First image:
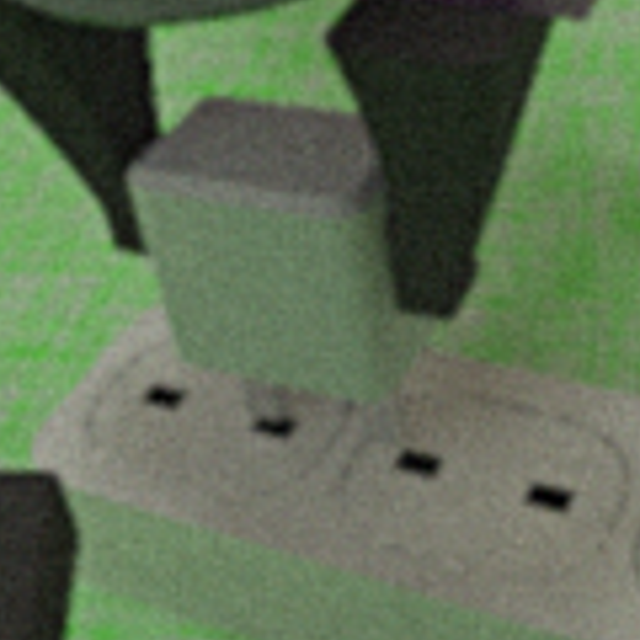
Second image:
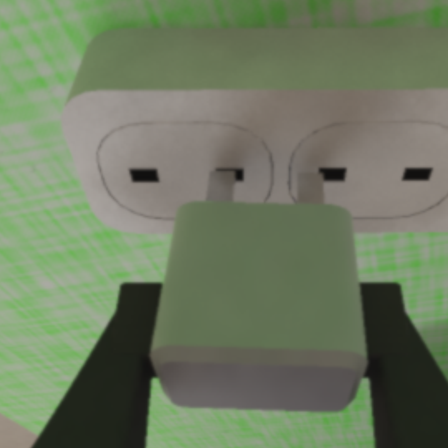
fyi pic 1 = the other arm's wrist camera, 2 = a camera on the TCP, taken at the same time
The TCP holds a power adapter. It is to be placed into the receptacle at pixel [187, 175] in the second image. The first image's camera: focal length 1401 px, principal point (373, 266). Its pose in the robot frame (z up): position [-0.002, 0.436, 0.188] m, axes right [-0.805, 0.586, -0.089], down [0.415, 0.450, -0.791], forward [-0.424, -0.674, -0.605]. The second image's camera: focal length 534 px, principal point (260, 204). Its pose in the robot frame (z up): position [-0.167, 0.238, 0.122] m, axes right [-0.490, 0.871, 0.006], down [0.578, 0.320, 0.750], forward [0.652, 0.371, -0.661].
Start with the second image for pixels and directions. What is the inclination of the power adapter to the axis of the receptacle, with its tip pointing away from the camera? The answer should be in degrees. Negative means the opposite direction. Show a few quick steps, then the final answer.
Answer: If it were straight, the power adapter would be seen about 46° from end-on
It's seen about 46° from end-on
Its tail end leans 46 - 46 = 0°
Answer: 0
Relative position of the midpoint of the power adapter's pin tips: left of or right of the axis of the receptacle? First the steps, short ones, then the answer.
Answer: Tip at (266, 175), receptacle at (187, 175)
Gap along the axis ≈ 1.7 mm
Pushed straight in, it lands at (266, 171)
Its miss has a component of 78.7 px right
Scale that way ≈ 3.9 px/mm
Offset = 78.7 / 3.9 = 20.2 mm
Answer: Right
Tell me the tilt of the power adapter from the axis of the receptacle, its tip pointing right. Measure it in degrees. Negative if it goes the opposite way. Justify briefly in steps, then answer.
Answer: Tip at (266, 175)
50 mm back along its center line: (259, 362)
If it were straight, that would be at (269, 362)
The difference has a component of 10.2 px left
At about 5.19 px/mm, that's 10.2 / 5.19 = 2.0 mm
Its tail end leans asin(2.0 / 50) = 2° that way, so its tip points right
Answer: 2
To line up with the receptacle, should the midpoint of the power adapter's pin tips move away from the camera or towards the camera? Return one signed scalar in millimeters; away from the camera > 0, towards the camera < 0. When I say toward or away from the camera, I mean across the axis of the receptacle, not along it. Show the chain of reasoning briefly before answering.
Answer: The second image: tip at (266, 175), receptacle at (187, 175)
The first image: tip at (327, 425), receptacle at (218, 410)
Let g be the gap along the axis, d the offset away from the second image's camera, and s the offset to the right in the second image
s ≈ 20.2 mm
In the second image it looks -2.3 mm out along the axis: 0.72 g + 0.69 d - 0.07 s = -2.3
In the first image it looks -6.3 mm out along the axis: 0.74 g - 0.49 d - 0.45 s = -6.3
Solving: g = 1.7 mm, d = -3.1 mm
Answer: 3.1
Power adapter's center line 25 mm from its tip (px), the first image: (303, 308)
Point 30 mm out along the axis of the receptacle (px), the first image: (189, 272)
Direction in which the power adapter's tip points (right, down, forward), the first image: [0.13, 0.80, 0.59]
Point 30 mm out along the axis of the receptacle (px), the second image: (175, 272)
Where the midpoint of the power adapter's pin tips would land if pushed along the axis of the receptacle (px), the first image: (328, 433)
